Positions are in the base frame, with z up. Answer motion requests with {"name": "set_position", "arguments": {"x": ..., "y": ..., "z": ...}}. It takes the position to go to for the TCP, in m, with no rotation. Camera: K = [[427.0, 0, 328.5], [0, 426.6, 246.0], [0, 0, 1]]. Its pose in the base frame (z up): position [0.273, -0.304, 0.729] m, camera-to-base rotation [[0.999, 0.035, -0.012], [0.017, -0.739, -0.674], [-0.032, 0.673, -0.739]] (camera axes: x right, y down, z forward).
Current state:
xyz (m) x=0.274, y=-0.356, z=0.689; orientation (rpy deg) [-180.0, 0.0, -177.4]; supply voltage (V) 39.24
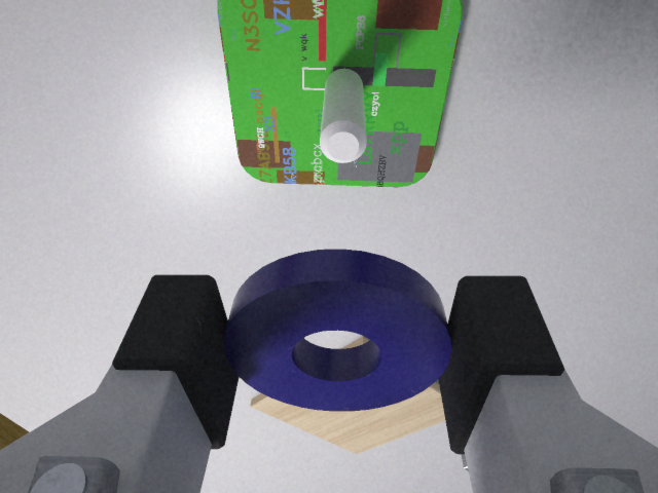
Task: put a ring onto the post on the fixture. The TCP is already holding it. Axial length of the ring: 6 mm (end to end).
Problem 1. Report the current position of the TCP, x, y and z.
x=0.274, y=-0.356, z=0.689

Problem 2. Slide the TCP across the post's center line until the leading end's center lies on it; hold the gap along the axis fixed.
{"name": "set_position", "arguments": {"x": 0.274, "y": -0.356, "z": 0.689}}

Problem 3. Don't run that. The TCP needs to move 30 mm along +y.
{"name": "set_position", "arguments": {"x": 0.274, "y": -0.326, "z": 0.689}}

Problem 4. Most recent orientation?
[-180.0, 0.0, -177.4]
